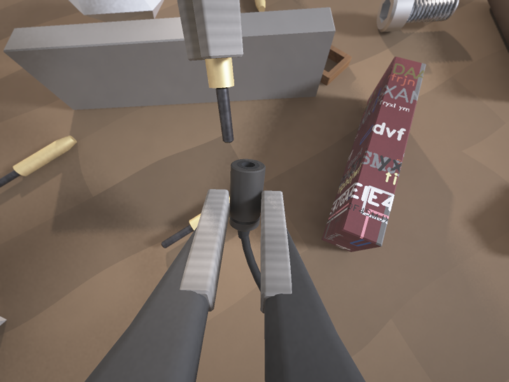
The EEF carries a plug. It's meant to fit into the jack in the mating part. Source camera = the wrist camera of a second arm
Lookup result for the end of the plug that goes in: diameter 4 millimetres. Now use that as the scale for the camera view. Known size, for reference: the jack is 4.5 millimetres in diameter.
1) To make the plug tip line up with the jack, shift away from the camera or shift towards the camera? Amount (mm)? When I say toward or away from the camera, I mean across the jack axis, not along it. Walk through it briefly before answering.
Tip at x=228, y=141, jack at x=248, y=164
Gap along the axis ≈ 4.1 mm
Pushed straight in, it lands at x=228, y=152
Its miss has a component of 10.9 px away from the camera
Scale that way ≈ 1.0 px/mm
Offset = 10.9 / 1.0 = 10.9 mm
Final answer: towards, 10.9 mm
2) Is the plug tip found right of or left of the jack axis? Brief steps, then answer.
Tip at x=228, y=141, jack at x=248, y=164
Gap along the axis ≈ 4.1 mm
Pushed straight in, it lands at x=228, y=152
Its miss has a component of 20.5 px left
Scale that way ≈ 2.89 px/mm
Offset = 20.5 / 2.89 = 7.1 mm
Final answer: left
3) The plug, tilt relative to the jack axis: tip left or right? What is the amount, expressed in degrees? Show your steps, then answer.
Tip at x=228, y=141
20 mm back along its center line: x=220, y=79
If it were straight, that would be at x=229, y=79
The difference has a component of 8.8 px left
At about 3.22 px/mm, that's 8.8 / 3.22 = 2.7 mm
Its back end leans asin(2.7 / 20) = 8° that way, so its tip points right
Final answer: right, 8 deg
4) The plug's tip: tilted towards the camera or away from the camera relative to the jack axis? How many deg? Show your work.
If it were straight, the plug would be seen about 74° from end-on
It's seen about 72° from end-on
Its back end leans 74 - 72 = 2° towards the camera, so its tip points away from the camera
Final answer: away, 2 deg
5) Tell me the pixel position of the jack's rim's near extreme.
x=248, y=167
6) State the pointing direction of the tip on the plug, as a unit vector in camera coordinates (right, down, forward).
[0.06, 0.85, 0.52]
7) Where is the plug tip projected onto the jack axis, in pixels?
x=249, y=152
